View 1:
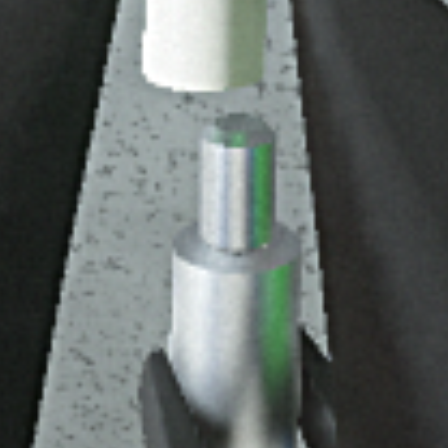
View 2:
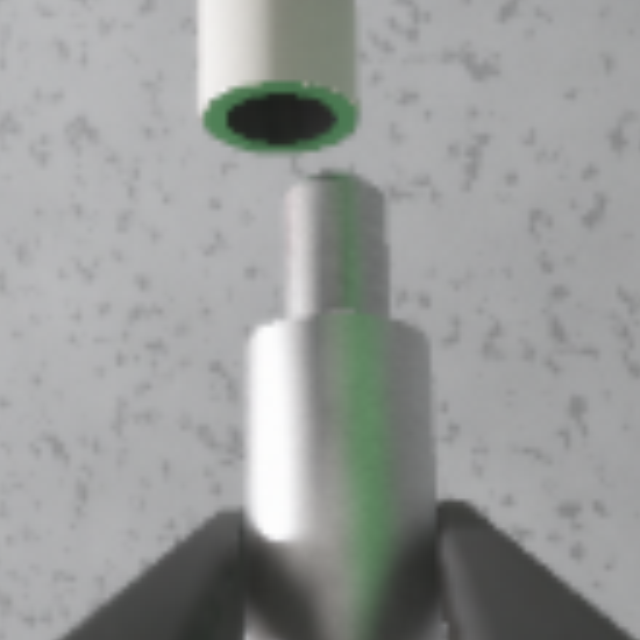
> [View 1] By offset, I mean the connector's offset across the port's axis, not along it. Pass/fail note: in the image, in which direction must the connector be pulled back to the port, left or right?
Left

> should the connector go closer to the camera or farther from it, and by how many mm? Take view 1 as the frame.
closer to the camera, 1.9 mm

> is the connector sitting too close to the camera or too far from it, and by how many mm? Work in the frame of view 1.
too far from the camera, 1.9 mm
